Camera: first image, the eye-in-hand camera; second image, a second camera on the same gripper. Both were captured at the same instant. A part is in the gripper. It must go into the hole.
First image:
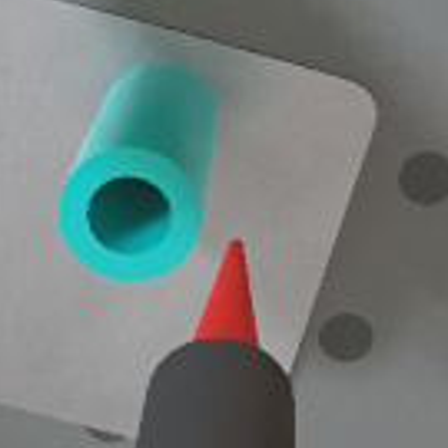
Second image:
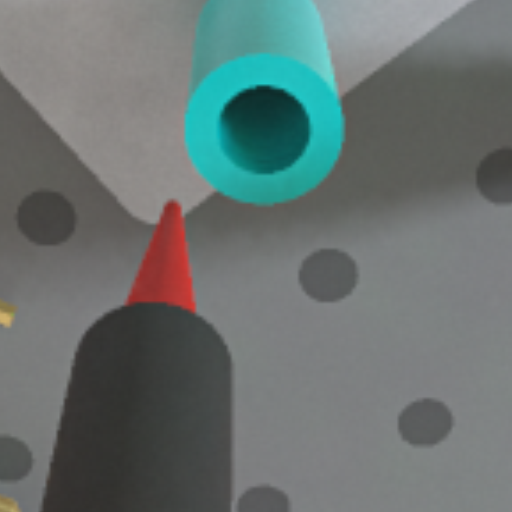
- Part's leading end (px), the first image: [236, 245]
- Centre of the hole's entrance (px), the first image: [129, 216]
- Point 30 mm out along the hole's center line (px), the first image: [100, 305]
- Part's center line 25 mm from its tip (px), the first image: [228, 322]
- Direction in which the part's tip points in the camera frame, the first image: [0.00, -0.49, 0.87]
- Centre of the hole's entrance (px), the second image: [263, 130]
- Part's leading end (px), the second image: [172, 207]
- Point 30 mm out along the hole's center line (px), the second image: [268, 218]
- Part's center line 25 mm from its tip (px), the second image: [162, 288]
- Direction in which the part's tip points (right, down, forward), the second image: [0.00, -0.49, 0.87]
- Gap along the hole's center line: 0.1 cm
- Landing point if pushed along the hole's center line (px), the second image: [173, 203]
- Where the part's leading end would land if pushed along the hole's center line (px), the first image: [236, 242]
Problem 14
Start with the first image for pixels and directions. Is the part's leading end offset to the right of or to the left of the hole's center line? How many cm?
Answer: 1.6 cm right
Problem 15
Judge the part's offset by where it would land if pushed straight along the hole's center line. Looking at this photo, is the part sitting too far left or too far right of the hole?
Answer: It's sitting too far right.
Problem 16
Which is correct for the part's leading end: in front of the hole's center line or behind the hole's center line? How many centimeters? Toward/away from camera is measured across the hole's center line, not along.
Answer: 0.1 cm behind
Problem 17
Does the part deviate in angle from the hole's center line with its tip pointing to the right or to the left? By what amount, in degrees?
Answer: 0°
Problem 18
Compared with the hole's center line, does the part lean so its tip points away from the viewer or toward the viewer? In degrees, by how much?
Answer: 0°
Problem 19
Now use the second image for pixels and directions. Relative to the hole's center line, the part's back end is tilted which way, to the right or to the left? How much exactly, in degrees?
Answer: 0°
